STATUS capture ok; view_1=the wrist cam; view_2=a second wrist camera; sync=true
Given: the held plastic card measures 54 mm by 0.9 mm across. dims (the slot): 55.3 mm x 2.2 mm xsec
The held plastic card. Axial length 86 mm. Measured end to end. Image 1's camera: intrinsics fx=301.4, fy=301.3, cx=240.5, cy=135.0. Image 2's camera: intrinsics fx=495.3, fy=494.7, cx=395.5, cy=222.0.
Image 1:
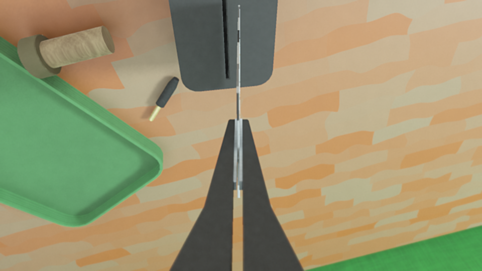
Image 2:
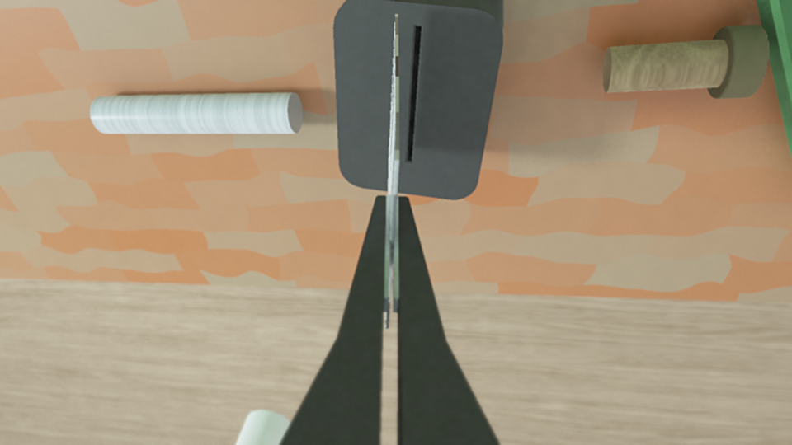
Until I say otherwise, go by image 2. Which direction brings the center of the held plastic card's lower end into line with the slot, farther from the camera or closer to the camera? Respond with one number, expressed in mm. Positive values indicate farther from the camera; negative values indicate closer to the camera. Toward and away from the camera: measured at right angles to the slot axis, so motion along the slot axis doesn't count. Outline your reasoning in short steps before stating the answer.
Image 2: tip at (393, 90), slot at (413, 100)
Image 1: tip at (239, 52), slot at (225, 38)
Let g be the gap along the axis, d the offset away from image 2's camera, and s the offset to the right in image 2
s ≈ -8.4 mm
In image 2 it looks -1.3 mm out along the axis: 0.45 g + 0.89 d + 0.04 s = -1.3
In image 1 it looks 9.8 mm out along the axis: 0.42 g - 0.79 d - 0.45 s = 9.8
Solving: g = 6.3 mm, d = -4.3 mm
Answer: +4.3
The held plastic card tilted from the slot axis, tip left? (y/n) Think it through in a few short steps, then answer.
Tip at (393, 90)
50 mm back along its center line: (392, 169)
If it were straight, that would be at (363, 164)
The difference has a component of 28.8 px right
At about 3.49 px/mm, that's 28.8 / 3.49 = 8.3 mm
Its back end leans asin(8.3 / 50) = 10° that way, so its tip points left
Answer: Yes
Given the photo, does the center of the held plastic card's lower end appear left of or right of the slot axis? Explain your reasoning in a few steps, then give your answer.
Tip at (393, 90), slot at (413, 100)
Gap along the axis ≈ 6.4 mm
Pushed straight in, it lands at (395, 82)
Its miss has a component of 22.3 px left
Scale that way ≈ 2.66 px/mm
Offset = 22.3 / 2.66 = 8.4 mm
Answer: Left
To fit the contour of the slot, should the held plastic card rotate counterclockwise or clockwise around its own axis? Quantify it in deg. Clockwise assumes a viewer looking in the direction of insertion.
Counterclockwise, 1 degree
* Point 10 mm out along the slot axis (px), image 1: (228, 45)
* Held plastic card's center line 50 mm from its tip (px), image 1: (238, 99)
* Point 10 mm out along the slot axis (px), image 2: (409, 112)
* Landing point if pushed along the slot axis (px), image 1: (237, 47)
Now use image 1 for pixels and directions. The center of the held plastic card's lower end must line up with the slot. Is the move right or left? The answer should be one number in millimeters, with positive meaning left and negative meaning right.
+4.9
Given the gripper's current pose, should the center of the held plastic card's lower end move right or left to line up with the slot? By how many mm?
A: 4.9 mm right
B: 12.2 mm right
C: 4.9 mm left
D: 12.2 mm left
C
